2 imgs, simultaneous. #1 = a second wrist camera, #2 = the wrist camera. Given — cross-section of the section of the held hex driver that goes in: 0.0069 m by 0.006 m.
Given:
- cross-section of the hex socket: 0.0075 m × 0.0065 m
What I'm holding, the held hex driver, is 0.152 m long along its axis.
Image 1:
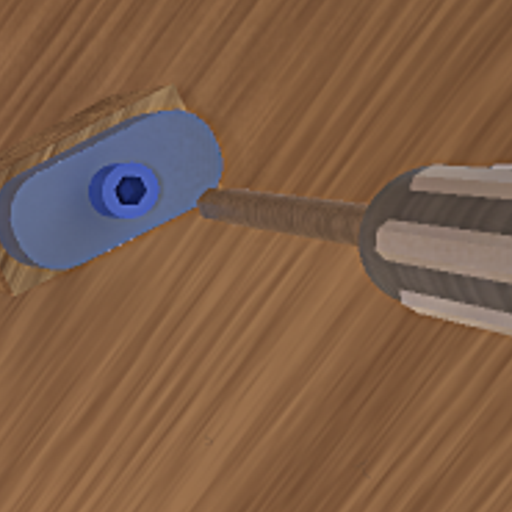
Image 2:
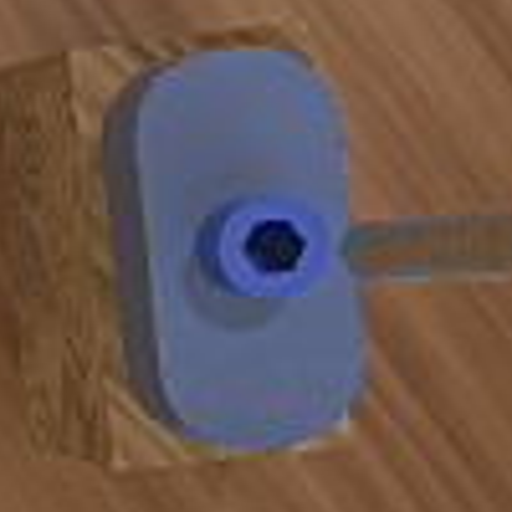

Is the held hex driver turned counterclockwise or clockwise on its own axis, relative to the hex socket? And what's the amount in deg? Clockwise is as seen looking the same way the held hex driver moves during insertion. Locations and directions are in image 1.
Clockwise, 5°

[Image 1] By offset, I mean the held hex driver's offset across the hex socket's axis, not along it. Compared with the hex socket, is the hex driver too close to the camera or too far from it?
Too far

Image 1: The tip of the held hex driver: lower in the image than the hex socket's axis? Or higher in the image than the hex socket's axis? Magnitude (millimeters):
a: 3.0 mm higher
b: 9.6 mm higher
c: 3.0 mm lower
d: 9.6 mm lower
c

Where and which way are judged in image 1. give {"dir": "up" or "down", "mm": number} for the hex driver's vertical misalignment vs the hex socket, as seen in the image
{"dir": "down", "mm": 3.0}

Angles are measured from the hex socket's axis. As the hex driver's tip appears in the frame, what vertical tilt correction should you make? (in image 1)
Tip tilted down

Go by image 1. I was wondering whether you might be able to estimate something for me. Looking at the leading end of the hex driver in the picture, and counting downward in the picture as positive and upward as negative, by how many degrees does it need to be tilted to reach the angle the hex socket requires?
+3°
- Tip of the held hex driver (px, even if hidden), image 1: (212,203)
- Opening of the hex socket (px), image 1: (130,190)
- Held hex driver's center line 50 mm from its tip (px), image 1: (338,222)
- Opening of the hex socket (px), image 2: (273,246)
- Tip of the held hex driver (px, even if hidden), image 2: (370,250)
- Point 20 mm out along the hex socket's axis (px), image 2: (333,247)
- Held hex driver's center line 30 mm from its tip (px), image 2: (468,243)
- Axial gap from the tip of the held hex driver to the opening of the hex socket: 40.7 mm
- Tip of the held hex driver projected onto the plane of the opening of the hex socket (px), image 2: (245,249)
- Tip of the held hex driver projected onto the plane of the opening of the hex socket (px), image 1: (136,203)

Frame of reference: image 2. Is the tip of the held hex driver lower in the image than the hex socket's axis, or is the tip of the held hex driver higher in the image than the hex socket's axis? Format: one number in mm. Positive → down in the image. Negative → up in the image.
0.4

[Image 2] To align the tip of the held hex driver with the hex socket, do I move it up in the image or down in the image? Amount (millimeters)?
Up, 0.4 mm
